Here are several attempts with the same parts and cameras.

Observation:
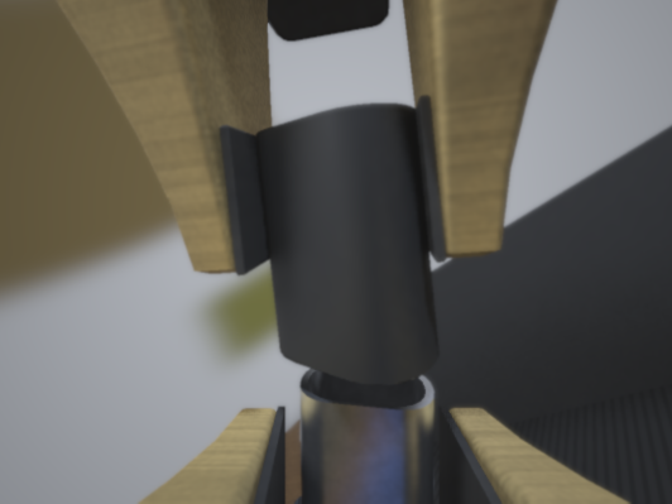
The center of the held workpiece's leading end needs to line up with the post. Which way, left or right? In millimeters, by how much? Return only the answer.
1.3 mm right
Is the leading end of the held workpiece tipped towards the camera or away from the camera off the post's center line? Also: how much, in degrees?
0.5 degrees towards
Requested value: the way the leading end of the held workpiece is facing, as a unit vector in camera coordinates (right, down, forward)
[0.11, 0.99, 0.03]
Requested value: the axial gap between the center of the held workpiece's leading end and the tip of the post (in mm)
4.0

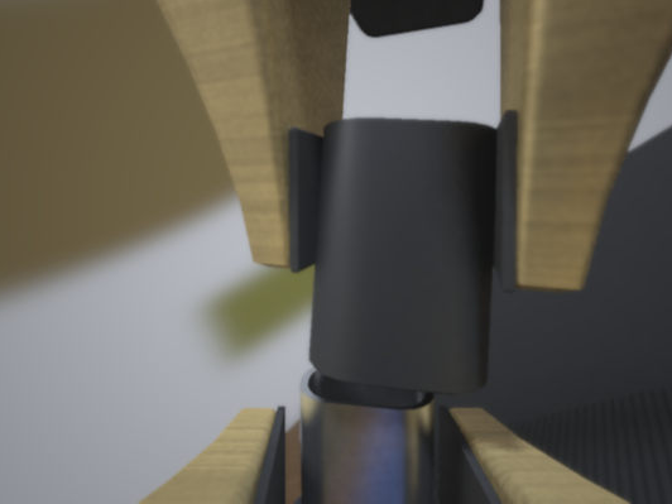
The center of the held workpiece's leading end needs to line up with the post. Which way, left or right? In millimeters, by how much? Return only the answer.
3.5 mm left
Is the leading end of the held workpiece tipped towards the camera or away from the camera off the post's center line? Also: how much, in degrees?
5.4 degrees towards
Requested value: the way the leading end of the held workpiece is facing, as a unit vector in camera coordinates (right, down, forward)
[-0.07, 1.00, -0.04]
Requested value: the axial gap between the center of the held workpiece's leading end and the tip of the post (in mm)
2.8

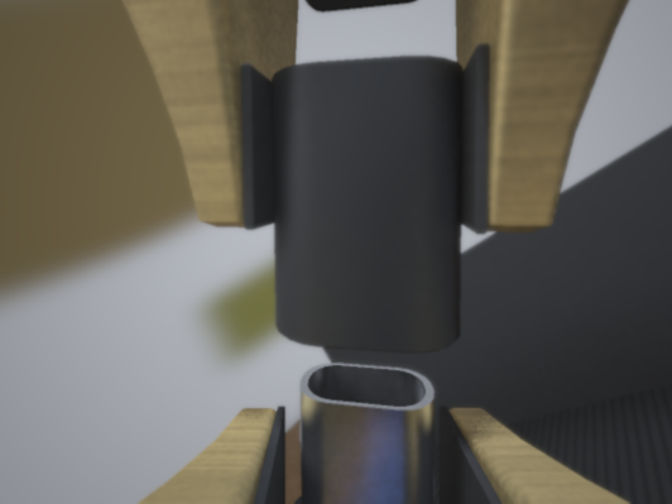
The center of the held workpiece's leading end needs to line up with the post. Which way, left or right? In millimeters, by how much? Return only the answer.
0.0 mm
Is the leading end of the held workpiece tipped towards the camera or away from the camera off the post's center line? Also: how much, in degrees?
0.0 degrees
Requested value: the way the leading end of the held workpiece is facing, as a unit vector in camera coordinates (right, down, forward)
[0.01, 1.00, 0.05]
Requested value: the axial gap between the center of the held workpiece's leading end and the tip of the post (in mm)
8.4

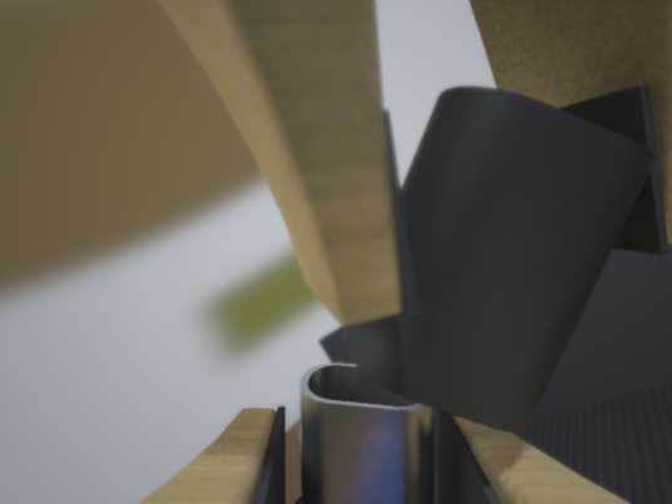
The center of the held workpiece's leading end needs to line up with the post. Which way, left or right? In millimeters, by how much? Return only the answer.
7.5 mm left
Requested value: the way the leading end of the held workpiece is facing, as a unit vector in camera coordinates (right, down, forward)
[-0.36, 0.93, 0.09]
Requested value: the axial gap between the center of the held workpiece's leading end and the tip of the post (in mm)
4.0

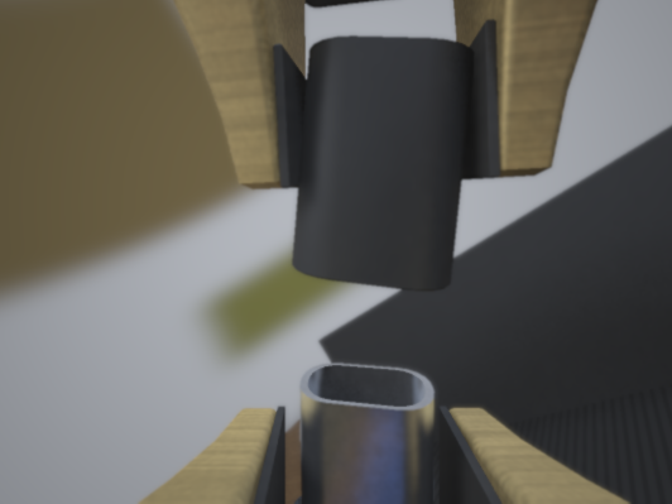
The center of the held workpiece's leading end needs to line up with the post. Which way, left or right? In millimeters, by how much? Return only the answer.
0.5 mm left
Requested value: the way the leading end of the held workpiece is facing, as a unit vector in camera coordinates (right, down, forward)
[-0.09, 0.99, 0.06]
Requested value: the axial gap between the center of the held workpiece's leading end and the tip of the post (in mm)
13.1

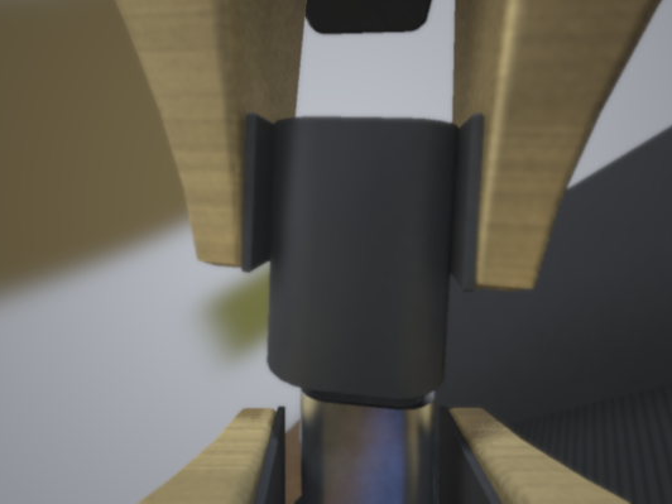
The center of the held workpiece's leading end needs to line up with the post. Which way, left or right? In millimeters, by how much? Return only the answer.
1.4 mm right
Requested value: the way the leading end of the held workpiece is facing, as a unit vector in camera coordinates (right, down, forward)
[-0.04, 1.00, 0.05]
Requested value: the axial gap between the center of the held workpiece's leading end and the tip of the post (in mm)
3.1

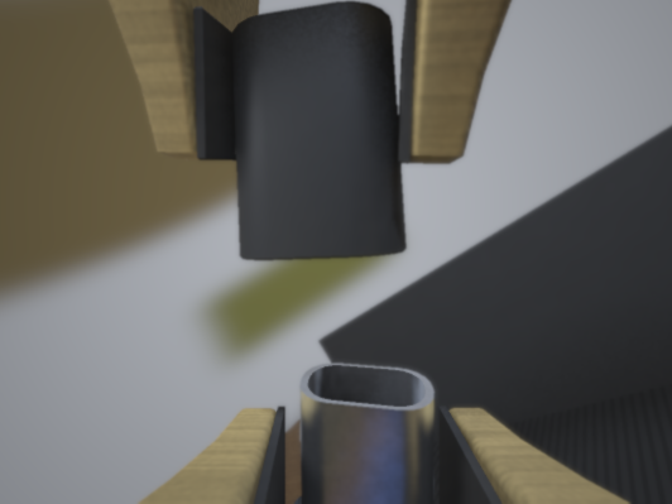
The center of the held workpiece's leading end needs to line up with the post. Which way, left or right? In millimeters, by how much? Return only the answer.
5.3 mm right
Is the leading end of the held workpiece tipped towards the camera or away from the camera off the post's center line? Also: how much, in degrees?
6.0 degrees towards
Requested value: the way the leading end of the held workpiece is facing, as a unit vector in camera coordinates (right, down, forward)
[0.05, 1.00, -0.06]
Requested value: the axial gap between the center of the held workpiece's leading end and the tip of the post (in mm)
16.2

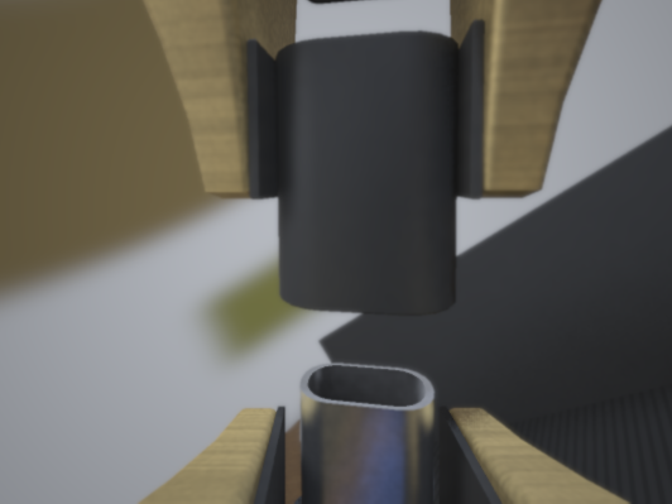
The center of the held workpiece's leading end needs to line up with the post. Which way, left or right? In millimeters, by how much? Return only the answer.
0.0 mm
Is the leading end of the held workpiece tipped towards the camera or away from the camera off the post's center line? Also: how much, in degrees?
0.0 degrees
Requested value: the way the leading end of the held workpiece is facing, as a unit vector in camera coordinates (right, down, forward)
[0.01, 1.00, 0.05]
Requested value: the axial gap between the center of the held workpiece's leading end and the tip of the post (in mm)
11.4
